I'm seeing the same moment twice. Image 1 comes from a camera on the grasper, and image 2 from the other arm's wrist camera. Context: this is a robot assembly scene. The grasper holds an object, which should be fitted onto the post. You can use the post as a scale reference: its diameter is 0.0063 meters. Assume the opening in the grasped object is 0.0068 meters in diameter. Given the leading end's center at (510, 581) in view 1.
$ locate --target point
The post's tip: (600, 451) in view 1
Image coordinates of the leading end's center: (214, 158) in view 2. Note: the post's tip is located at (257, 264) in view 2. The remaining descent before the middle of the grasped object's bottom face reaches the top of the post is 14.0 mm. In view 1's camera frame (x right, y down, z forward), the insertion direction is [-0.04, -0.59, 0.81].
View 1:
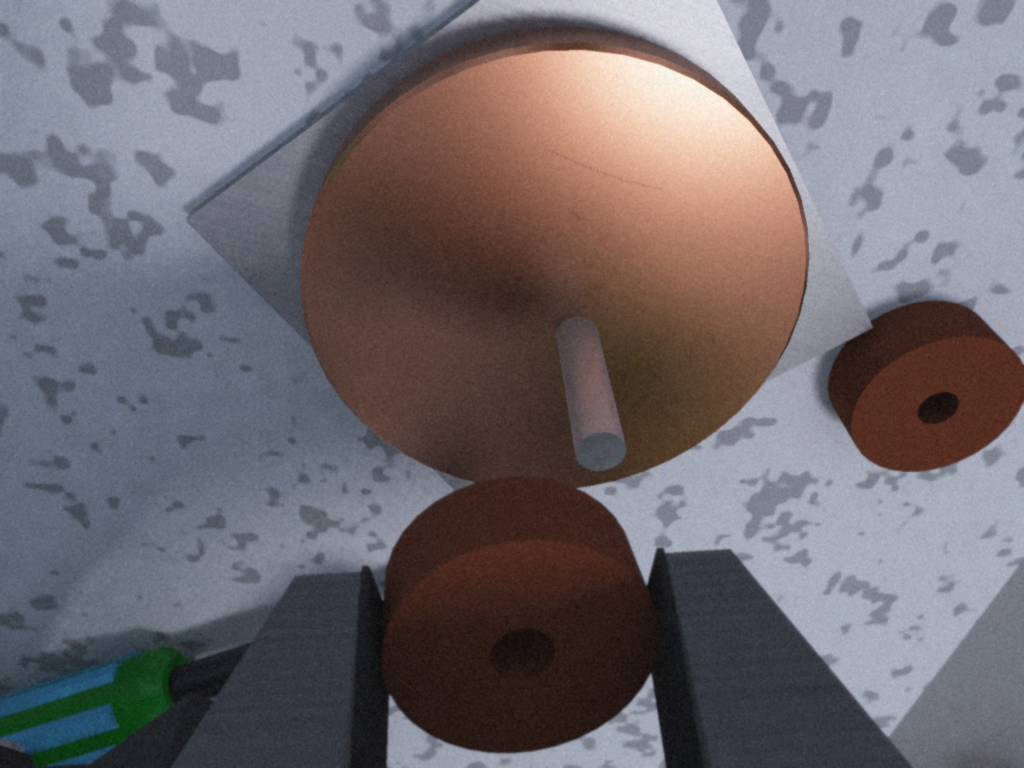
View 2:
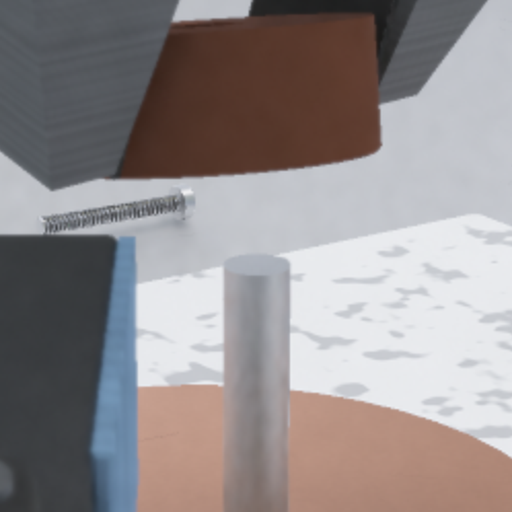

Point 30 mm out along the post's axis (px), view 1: (642, 660)
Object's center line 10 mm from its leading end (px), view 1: (521, 644)
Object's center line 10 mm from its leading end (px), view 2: (206, 41)
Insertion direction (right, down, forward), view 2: [0.00, 0.98, 0.22]
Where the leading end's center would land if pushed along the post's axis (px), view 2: (213, 313)
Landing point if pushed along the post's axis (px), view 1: (505, 496)
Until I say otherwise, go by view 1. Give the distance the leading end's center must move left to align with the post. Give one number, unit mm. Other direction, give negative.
-13
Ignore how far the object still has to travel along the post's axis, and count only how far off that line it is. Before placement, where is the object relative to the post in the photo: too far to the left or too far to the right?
It's too far to the left.
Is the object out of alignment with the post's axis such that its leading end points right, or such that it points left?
Left
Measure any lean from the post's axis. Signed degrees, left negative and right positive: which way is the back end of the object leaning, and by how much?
+5°
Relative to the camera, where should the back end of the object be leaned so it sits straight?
Away from the camera
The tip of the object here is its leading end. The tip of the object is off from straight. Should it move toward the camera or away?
toward
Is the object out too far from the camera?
Yes
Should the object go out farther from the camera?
No
